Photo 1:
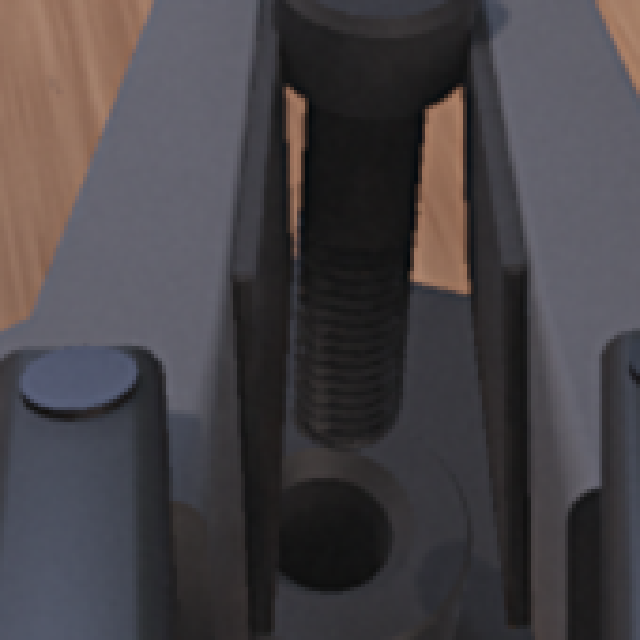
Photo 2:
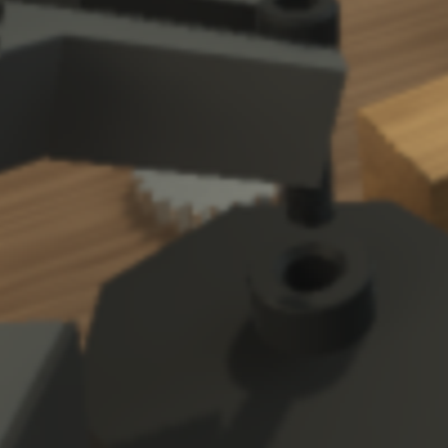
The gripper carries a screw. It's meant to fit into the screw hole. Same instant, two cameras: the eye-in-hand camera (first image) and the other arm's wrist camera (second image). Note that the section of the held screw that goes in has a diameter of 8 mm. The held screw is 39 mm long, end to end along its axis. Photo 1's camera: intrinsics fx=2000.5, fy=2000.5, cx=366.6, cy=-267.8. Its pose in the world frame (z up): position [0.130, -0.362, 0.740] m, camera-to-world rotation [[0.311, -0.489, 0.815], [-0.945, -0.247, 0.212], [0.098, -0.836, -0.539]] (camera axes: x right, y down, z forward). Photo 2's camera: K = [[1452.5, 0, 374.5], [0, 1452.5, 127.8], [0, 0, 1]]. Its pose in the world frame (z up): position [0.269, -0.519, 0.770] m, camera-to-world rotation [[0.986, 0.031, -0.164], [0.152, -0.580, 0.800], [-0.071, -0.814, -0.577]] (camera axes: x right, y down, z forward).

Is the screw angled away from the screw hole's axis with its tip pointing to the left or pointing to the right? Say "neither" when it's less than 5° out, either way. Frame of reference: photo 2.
neither
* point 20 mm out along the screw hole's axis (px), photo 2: [297, 170]
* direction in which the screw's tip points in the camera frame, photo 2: [0.03, 0.84, 0.54]
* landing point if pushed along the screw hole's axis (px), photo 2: [317, 266]
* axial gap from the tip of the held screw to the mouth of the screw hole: 11 mm
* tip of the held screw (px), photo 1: [343, 408]
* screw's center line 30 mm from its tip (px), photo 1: [368, 73]
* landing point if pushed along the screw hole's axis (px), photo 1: [330, 505]
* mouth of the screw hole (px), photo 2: [309, 267]
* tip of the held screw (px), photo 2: [311, 214]
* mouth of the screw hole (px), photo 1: [329, 520]
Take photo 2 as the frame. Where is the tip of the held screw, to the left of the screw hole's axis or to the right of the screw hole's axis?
right
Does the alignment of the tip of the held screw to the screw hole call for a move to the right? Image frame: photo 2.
no
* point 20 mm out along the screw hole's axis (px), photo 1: [355, 333]
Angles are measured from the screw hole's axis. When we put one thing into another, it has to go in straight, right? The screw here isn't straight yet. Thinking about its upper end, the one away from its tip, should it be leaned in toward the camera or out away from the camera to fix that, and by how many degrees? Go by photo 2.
In toward the camera, 2.4 degrees.
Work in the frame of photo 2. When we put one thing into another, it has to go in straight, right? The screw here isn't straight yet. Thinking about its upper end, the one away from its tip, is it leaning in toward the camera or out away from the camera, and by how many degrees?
Out away from the camera, 2.4 degrees.
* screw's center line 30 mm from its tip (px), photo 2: [300, 52]
